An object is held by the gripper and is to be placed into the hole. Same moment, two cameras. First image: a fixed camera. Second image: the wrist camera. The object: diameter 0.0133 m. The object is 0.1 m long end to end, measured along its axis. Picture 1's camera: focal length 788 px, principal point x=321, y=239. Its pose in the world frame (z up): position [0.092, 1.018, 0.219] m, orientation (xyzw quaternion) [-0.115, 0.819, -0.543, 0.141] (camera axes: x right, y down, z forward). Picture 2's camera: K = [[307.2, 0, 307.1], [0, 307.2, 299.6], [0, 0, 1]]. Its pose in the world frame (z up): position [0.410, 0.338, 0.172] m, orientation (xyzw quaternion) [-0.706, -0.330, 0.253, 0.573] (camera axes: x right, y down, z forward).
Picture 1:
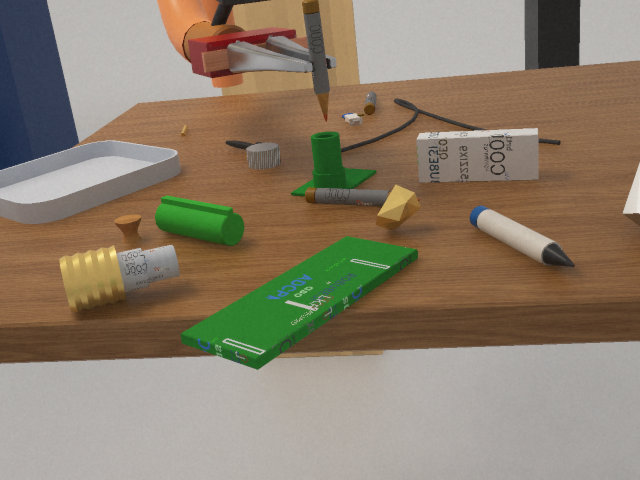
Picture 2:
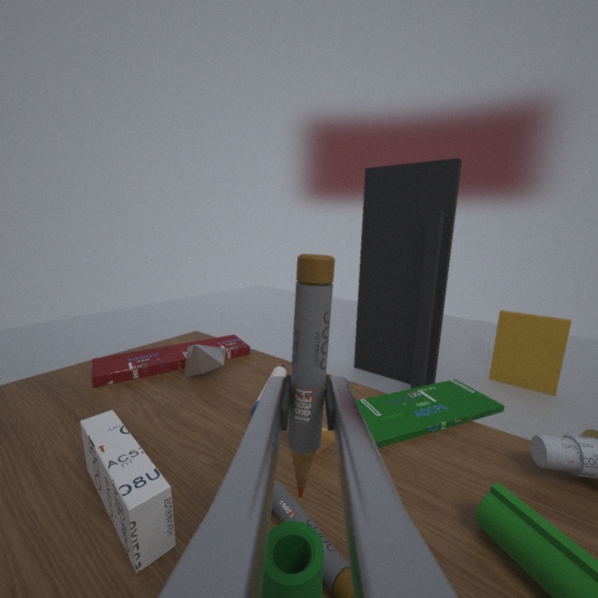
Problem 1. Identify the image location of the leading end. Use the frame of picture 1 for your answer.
x=326, y=121
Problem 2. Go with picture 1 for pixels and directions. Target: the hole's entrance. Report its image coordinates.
x=324, y=135
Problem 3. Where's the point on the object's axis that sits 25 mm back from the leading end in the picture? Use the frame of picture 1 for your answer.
x=322, y=92
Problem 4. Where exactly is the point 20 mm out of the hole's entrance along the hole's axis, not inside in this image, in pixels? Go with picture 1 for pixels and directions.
x=322, y=112
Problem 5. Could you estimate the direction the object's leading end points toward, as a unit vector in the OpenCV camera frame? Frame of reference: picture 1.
[0.13, 0.91, 0.40]
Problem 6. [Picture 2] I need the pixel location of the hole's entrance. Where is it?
x=292, y=549
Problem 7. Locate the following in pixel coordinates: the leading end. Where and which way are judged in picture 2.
x=300, y=496
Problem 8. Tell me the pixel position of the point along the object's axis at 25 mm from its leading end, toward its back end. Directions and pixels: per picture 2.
x=304, y=443
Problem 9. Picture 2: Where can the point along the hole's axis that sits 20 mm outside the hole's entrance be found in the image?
x=292, y=507
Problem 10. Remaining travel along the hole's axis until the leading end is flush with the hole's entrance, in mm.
14.5 mm
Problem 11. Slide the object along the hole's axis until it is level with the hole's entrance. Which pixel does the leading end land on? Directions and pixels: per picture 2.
x=299, y=524
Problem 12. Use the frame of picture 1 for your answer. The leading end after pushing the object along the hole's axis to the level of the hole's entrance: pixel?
x=328, y=138
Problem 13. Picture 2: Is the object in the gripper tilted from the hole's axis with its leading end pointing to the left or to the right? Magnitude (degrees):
2° left
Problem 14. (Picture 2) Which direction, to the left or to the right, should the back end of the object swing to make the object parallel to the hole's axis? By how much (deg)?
2° left
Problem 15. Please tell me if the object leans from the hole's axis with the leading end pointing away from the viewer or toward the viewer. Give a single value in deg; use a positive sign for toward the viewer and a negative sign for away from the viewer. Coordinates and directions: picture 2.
1
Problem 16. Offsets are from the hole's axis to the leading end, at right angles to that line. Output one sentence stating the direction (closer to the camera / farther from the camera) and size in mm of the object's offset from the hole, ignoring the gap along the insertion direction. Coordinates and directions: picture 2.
The object is 10.5 mm farther from the camera.
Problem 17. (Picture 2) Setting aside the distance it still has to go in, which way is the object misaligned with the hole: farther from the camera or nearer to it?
Farther
